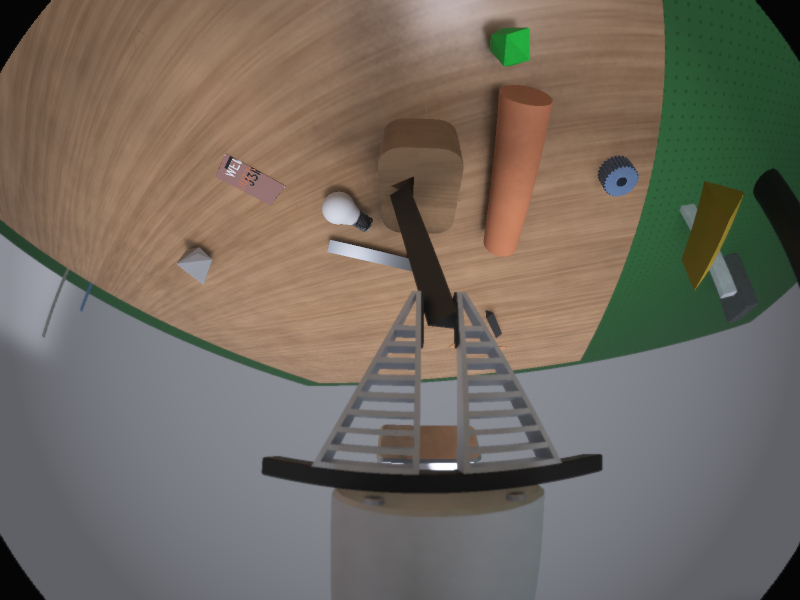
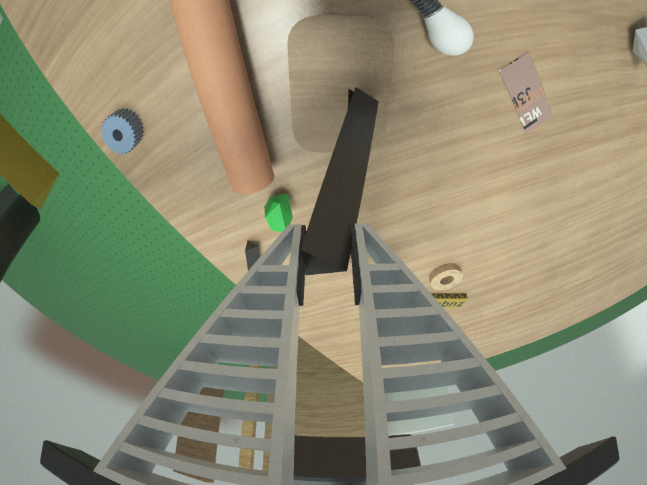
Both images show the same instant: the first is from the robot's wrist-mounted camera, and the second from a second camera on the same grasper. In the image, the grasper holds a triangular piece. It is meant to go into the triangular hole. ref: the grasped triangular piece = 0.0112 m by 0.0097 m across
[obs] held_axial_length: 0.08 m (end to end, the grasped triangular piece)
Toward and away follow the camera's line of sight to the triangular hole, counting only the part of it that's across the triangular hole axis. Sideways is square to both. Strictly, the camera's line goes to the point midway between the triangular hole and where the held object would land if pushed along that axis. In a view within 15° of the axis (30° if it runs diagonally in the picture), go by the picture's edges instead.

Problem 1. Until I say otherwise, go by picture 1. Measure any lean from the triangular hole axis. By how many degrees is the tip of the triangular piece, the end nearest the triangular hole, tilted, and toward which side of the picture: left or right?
13° to the left
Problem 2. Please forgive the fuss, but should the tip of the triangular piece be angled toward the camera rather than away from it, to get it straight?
Yes
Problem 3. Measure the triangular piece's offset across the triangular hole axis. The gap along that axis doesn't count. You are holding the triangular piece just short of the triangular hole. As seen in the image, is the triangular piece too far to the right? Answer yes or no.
No
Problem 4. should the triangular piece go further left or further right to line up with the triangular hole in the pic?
further right
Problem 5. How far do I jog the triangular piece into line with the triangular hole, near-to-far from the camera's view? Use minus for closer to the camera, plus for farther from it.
-3 mm
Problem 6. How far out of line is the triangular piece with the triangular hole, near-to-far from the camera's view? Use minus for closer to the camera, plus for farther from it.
+3 mm
